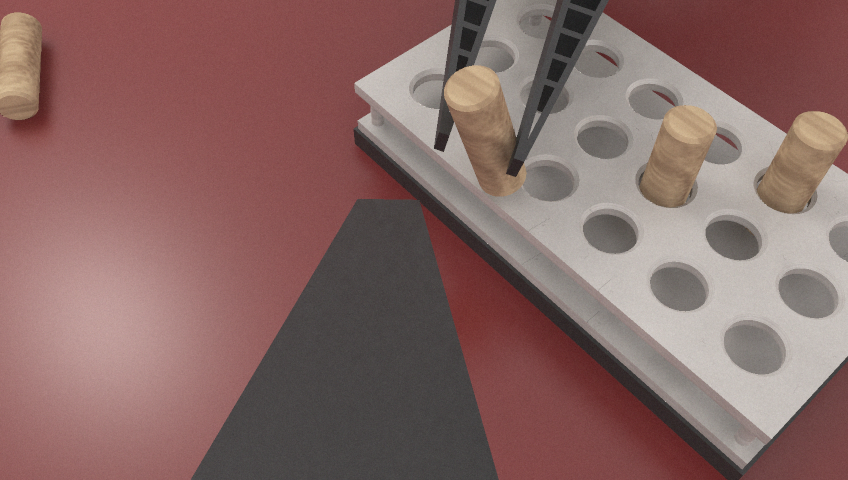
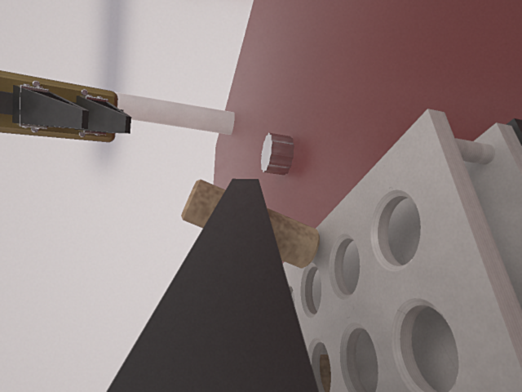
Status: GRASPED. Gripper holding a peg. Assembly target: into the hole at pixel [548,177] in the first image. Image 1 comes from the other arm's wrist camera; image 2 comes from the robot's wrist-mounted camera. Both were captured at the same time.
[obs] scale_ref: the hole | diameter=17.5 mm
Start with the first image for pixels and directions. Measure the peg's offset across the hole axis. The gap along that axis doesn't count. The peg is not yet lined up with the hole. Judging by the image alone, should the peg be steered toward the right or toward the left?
Toward the right
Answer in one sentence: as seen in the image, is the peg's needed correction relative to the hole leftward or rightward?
Its needed correction is rightward.
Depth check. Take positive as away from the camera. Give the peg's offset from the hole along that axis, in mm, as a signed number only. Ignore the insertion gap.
-4.8
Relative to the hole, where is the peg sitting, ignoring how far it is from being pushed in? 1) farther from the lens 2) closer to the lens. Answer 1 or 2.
2
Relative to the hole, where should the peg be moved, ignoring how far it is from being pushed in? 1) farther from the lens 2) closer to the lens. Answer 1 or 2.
1
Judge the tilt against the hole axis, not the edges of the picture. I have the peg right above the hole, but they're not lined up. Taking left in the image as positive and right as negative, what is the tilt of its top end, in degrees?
14°
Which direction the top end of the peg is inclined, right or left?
It is inclined to the left.
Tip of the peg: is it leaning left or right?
Right.
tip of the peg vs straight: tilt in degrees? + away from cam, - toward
+10°
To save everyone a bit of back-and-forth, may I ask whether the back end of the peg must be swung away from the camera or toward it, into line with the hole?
Away
